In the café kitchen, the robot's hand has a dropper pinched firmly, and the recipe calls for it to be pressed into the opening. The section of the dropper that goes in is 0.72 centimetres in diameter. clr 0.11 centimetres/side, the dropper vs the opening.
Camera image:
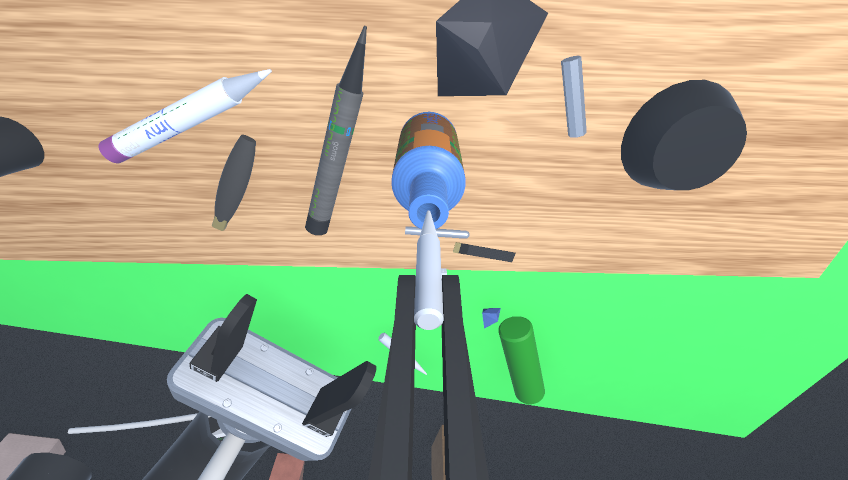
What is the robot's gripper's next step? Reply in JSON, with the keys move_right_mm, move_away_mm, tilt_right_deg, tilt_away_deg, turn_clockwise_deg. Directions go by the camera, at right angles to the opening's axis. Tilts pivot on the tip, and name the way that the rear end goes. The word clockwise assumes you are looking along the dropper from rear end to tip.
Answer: {"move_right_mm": 0.0, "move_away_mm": 0.7, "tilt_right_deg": 0, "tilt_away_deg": 0, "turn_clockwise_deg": 0}
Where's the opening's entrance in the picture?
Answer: (428, 213)
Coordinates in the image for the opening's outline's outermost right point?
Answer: (440, 213)
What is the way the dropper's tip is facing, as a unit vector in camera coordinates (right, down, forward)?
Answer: [0.00, -0.56, 0.83]
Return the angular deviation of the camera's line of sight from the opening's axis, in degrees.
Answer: 29
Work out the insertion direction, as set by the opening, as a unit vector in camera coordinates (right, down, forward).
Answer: [0.00, -0.56, 0.83]
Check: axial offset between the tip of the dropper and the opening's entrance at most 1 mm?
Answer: Yes
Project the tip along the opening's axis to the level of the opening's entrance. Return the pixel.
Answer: (428, 211)
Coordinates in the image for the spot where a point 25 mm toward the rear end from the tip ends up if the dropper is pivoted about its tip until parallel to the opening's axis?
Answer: (428, 246)
